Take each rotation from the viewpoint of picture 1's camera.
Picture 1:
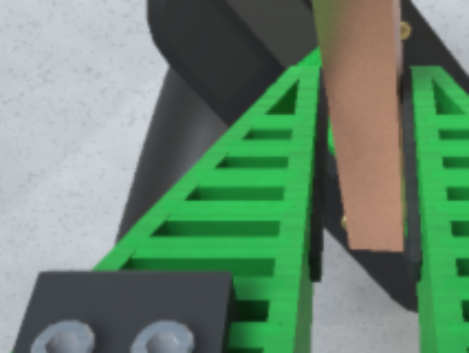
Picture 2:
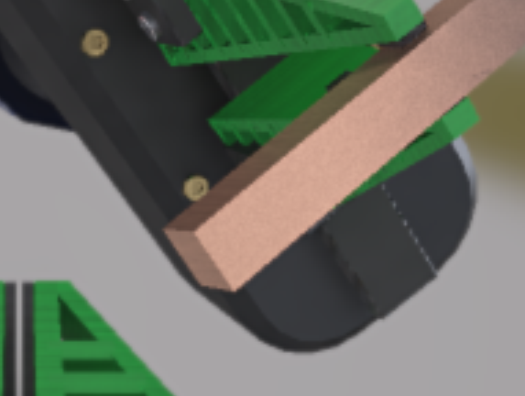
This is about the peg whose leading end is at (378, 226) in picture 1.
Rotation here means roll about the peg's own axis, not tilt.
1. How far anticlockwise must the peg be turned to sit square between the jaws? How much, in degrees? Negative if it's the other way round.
5
